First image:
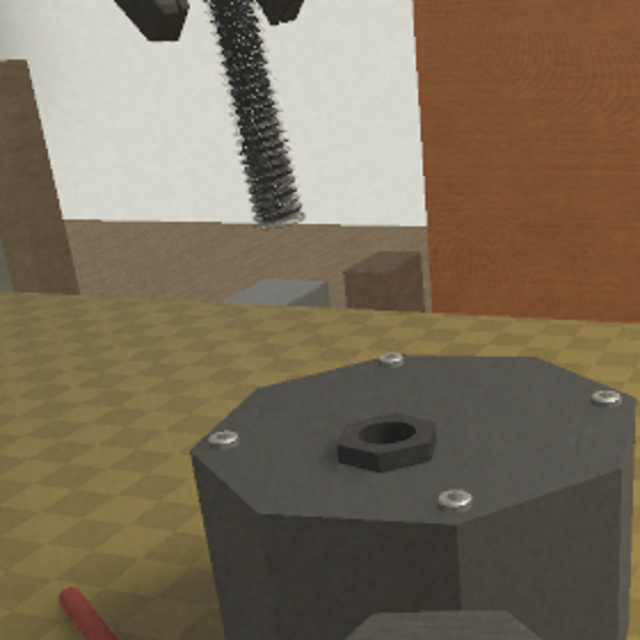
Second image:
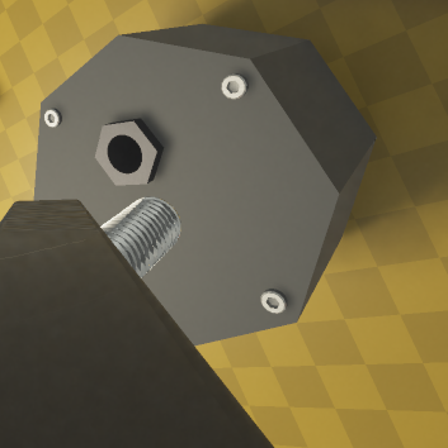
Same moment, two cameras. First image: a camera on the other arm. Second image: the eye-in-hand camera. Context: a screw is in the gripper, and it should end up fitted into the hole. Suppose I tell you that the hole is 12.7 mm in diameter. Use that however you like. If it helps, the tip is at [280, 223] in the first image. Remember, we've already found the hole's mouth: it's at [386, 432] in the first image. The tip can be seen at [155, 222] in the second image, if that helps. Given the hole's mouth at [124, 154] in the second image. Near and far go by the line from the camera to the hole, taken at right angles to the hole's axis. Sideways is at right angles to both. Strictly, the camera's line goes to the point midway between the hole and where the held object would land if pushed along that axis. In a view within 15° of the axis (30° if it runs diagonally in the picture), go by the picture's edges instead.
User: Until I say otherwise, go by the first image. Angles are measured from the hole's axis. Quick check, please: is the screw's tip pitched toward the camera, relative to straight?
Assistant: Yes

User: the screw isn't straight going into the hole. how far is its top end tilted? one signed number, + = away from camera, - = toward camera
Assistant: +3°

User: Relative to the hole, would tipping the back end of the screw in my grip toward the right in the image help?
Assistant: Yes

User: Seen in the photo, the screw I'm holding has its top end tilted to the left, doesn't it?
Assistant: Yes

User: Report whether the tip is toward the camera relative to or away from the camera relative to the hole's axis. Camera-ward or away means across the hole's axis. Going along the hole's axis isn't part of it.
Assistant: Away

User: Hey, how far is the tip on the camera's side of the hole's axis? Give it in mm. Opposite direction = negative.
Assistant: -26.3
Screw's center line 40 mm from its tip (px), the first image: [235, 21]
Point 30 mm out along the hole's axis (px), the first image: [374, 295]
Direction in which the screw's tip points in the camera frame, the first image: [0.16, 0.89, 0.43]
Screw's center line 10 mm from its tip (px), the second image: [135, 239]
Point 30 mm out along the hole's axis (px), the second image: [66, 182]
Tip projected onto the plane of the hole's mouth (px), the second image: [225, 170]
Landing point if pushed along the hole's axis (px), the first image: [303, 398]

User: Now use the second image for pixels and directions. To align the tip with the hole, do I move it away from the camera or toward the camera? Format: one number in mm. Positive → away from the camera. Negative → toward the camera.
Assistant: 25.8

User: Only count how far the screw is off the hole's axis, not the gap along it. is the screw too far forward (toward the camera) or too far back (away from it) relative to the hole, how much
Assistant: too far forward, 25.8 mm
